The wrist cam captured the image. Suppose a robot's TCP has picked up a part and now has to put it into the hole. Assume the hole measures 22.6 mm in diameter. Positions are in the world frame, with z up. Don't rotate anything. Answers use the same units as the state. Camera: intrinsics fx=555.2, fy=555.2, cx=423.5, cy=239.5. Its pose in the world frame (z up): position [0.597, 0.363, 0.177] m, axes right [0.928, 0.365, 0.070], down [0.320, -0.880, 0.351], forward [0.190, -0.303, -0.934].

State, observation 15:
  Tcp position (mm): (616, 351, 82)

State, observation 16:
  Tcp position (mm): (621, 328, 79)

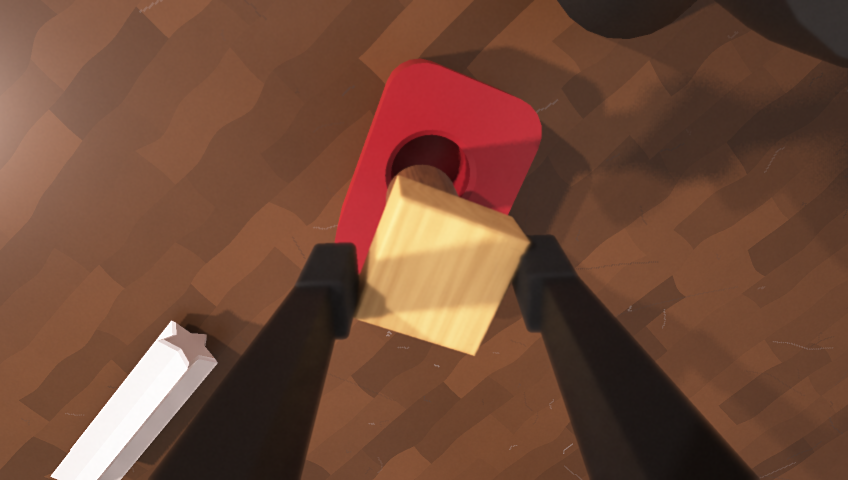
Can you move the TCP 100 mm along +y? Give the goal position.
(621, 428, 79)
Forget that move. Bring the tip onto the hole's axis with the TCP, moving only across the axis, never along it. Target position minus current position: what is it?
(2, 4, 0)
